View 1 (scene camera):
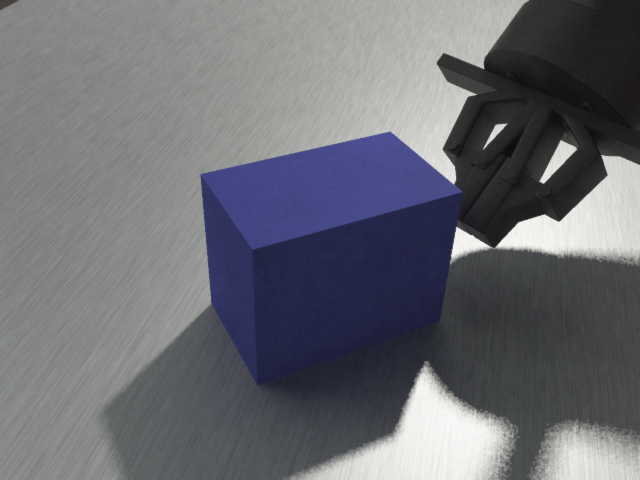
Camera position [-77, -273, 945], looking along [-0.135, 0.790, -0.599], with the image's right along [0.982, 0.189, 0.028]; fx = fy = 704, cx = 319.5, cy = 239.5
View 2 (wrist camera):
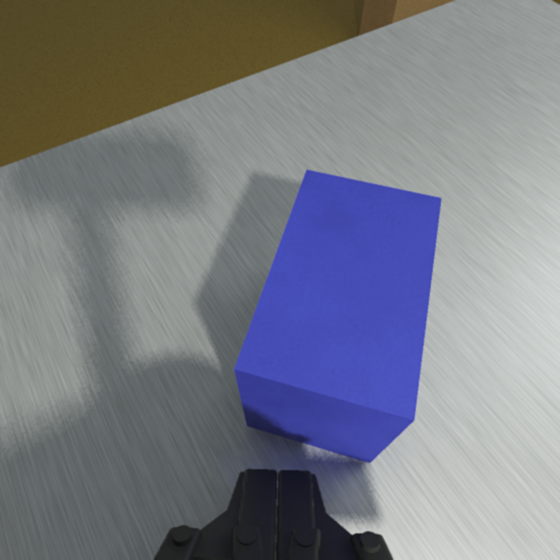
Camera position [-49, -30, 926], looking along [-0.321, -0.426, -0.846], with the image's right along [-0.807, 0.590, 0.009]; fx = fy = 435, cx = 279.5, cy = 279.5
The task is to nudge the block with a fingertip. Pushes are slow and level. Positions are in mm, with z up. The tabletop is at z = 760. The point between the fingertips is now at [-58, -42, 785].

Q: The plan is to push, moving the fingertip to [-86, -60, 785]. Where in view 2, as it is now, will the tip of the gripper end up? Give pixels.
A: [313, 388]

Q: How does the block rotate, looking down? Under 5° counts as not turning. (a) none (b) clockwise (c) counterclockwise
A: a
